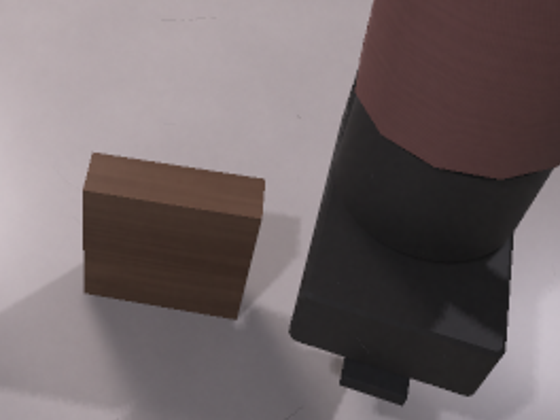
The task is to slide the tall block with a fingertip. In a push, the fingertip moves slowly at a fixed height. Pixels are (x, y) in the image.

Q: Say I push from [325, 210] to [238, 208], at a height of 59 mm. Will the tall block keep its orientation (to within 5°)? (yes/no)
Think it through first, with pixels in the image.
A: In the image, it goes mostly left.
The center of mass is at [168, 240]. Projected to the push's height, it's at [172, 206].
The push's line passes through the center of mass.
Pushing left, through the center of mass, slides it with almost no turn.
Answer: yes
